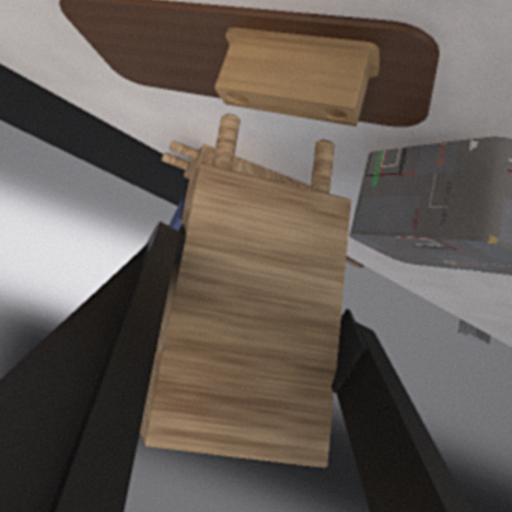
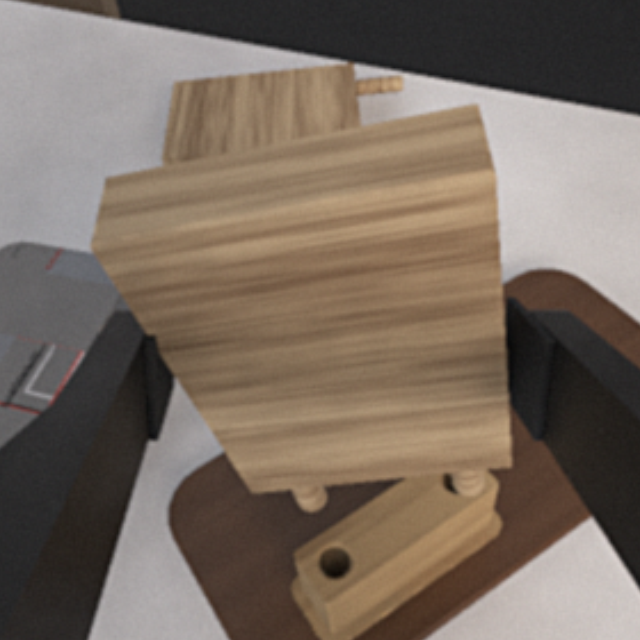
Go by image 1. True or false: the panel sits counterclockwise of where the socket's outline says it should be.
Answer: False.
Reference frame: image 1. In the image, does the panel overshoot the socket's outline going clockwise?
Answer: Yes.
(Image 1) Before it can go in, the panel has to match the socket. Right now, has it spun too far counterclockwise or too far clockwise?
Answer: clockwise
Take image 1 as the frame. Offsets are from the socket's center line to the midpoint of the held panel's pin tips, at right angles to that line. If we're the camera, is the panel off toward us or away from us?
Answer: away from us
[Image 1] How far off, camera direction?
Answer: 2.5 mm too far from the camera.
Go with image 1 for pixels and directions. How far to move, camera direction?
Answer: 2.5 mm toward the camera.
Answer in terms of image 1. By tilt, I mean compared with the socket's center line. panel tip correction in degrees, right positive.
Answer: 8
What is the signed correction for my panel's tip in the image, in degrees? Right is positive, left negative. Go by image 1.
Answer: 8°
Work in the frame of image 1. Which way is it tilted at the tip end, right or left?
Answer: left
